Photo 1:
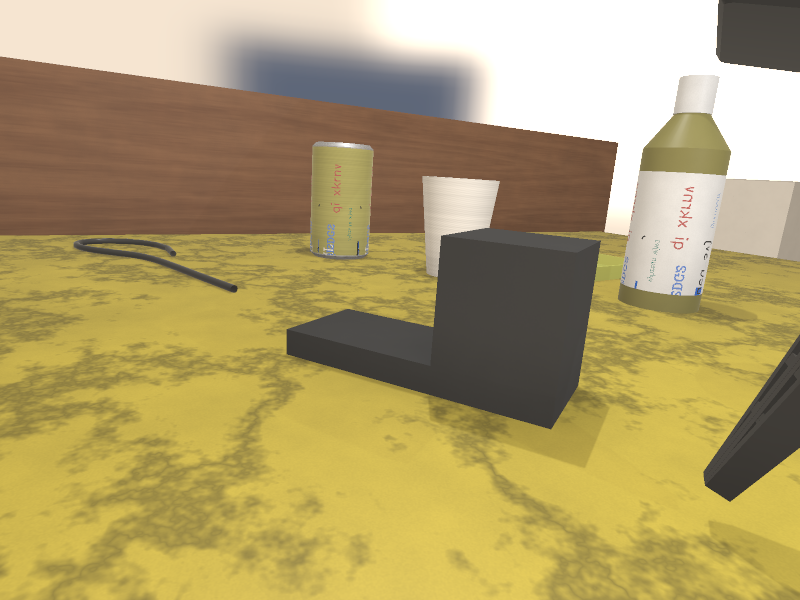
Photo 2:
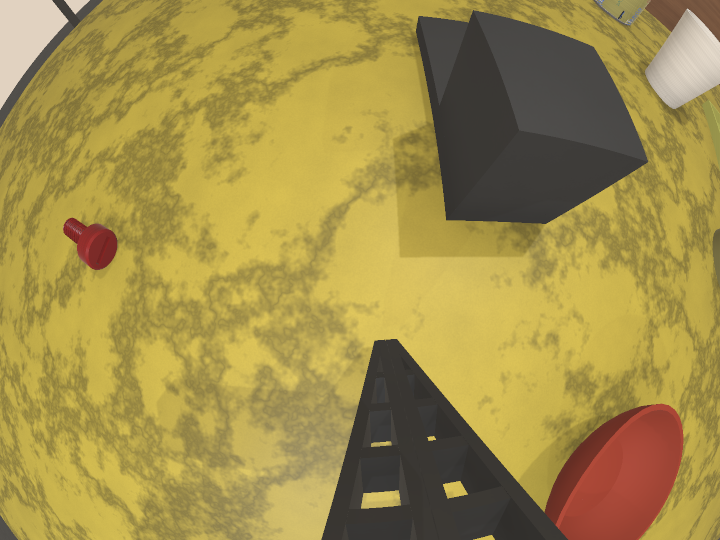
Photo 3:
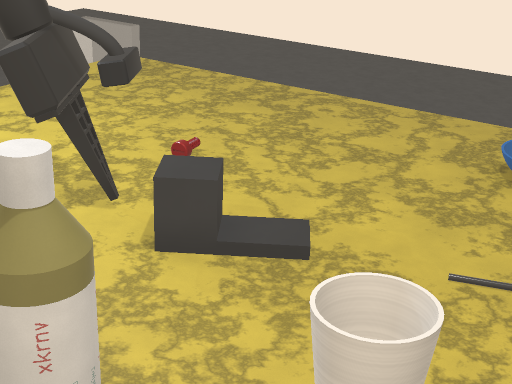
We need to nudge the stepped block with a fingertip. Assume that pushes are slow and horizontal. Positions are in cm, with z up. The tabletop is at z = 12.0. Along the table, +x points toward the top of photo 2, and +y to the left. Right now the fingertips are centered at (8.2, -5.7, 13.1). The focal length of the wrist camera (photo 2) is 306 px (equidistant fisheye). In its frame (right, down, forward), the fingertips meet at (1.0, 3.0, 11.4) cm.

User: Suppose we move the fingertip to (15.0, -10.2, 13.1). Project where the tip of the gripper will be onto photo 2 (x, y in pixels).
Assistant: (483, 186)

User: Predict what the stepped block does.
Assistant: It slides along with almost no turn.
